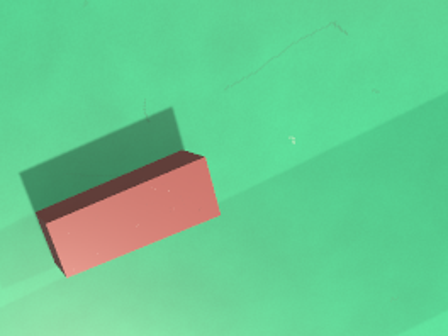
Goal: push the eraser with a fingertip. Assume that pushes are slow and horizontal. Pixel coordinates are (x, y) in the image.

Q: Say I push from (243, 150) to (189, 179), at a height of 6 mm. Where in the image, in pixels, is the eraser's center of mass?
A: (124, 213)

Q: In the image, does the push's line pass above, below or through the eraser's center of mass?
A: Through it

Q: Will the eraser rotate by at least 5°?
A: No.
